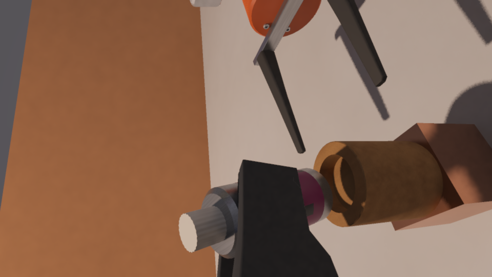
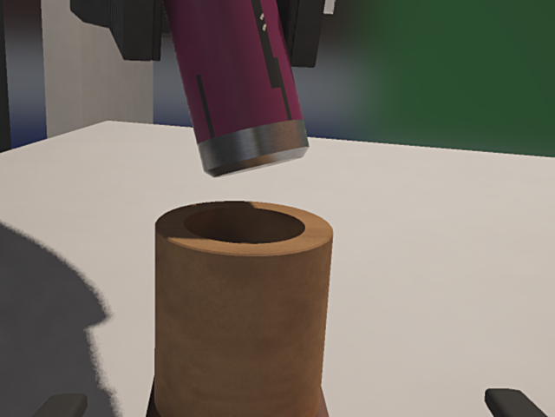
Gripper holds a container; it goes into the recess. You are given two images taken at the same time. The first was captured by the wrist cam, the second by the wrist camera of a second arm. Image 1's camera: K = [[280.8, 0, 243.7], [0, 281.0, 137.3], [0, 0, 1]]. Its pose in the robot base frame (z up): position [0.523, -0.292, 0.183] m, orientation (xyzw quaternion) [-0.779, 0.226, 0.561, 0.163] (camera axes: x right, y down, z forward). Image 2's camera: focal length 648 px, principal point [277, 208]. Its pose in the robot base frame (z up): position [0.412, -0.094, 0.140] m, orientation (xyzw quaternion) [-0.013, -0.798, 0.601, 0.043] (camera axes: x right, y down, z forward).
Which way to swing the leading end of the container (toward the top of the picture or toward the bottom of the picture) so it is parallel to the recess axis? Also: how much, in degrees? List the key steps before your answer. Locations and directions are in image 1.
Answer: Leading end at [312, 193]
50 mm back along its center line: [232, 218]
If it were straight, that would be at [214, 200]
The difference has a component of 17.3 px toward the bottom of the picture
At about 2.47 px/mm, that's 17.3 / 2.47 = 7.0 mm
Its back end leans asin(7.0 / 50) = 8° that way, so its leading end points toward the top of the picture
Answer: down, 8°

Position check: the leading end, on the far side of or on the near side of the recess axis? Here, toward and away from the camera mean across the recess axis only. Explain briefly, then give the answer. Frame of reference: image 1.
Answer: Image 1: leading end at [312, 193], recess at [335, 183]
Image 2: leading end at [258, 167], recess at [244, 223]
Let g be the gap along the axis, d the offset away from image 1's camera, and s the offset downward in image 1
s ≈ 4.5 mm
In image 1 it looks 11.6 mm out along the axis: 0.81 g + 0.59 d - 0.01 s = 11.6
In image 2 it looks 2.8 mm across the axis (right is positive): 0.95 d + 0.32 s = 2.8
Solving: g = 13.3 mm, d = 1.4 mm
Answer: far side

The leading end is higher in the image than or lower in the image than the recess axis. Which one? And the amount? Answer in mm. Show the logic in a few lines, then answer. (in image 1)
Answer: Leading end at [312, 193], recess at [335, 183]
Gap along the axis ≈ 13.4 mm
Pushed straight in, it lands at [334, 192]
Its miss has a component of 8.9 px toward the bottom of the picture
Scale that way ≈ 1.98 px/mm
Offset = 8.9 / 1.98 = 4.5 mm
Answer: lower, 4.5 mm

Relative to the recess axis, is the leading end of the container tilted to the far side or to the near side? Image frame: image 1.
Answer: far side
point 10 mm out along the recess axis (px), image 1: [318, 184]
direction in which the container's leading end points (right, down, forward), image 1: [0.77, -0.07, 0.63]
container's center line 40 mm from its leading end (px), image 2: [220, 6]
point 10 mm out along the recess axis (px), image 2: [246, 184]
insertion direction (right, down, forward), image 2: [-0.05, 0.96, 0.27]
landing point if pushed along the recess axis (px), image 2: [256, 219]

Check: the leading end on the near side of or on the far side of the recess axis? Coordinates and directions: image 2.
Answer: far side

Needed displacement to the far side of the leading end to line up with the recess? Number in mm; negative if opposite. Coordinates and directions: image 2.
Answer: -3.8

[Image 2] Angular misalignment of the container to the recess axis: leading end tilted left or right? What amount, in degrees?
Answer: right, 16°

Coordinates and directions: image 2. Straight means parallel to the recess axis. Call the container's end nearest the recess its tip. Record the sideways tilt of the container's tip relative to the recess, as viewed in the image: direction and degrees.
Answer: Right, 16°
